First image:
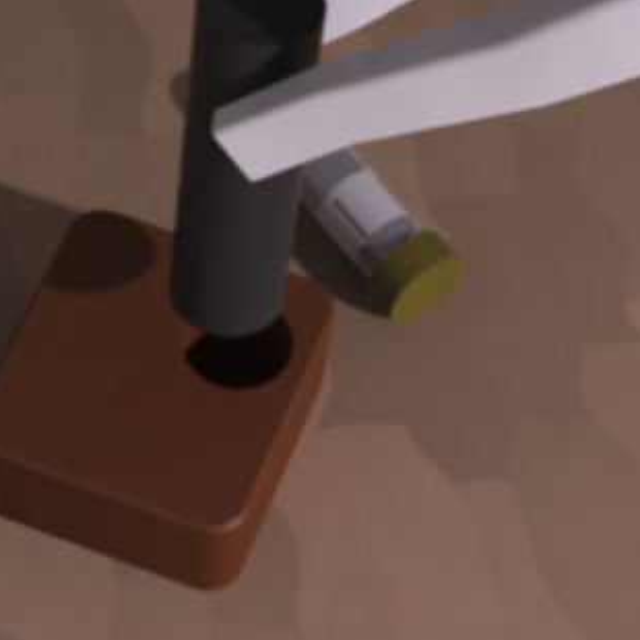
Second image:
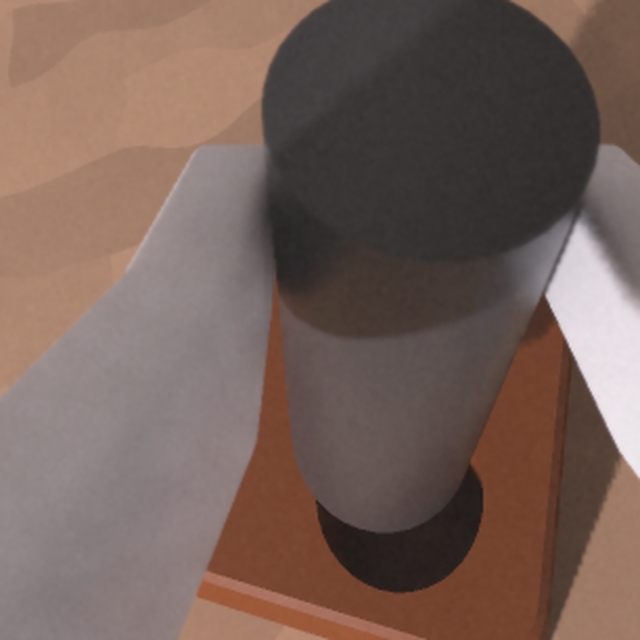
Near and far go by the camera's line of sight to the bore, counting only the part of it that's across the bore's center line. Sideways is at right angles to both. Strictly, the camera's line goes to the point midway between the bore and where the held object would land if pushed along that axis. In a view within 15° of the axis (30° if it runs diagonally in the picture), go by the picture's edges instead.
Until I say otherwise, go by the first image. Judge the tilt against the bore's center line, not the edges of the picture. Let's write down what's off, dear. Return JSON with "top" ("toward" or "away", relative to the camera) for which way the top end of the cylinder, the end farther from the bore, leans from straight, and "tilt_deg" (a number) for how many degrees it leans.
{"top": "away", "tilt_deg": 10.4}
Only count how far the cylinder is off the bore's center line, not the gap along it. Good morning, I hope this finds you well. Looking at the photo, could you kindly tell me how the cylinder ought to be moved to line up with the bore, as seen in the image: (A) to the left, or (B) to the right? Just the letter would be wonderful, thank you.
B
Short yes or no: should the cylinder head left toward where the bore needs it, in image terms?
No
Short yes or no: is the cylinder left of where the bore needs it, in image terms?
Yes
